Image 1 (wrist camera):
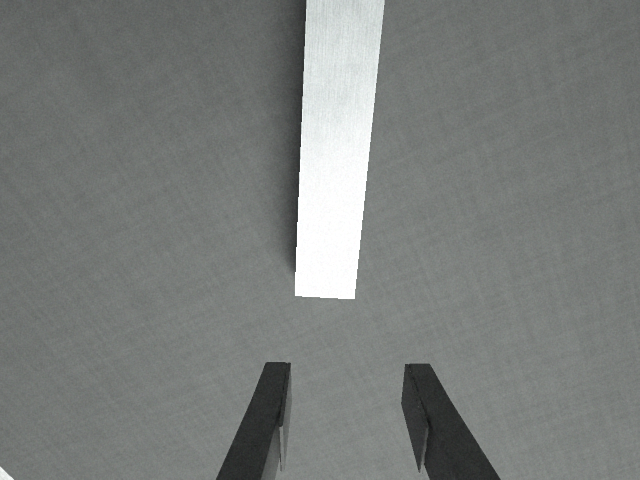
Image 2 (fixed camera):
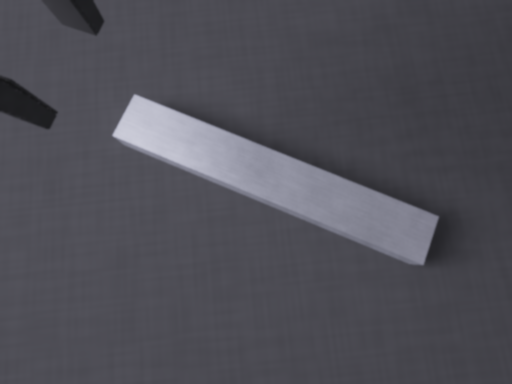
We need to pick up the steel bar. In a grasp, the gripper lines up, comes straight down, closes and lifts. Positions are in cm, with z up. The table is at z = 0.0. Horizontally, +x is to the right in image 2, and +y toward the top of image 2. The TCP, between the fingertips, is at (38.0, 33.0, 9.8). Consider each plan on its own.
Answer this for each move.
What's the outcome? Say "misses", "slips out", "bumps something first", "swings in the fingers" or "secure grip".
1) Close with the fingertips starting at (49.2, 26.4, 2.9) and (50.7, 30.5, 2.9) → misses
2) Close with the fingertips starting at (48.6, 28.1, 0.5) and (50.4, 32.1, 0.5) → bumps something first
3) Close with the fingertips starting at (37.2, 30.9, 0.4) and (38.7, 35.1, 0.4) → bumps something first
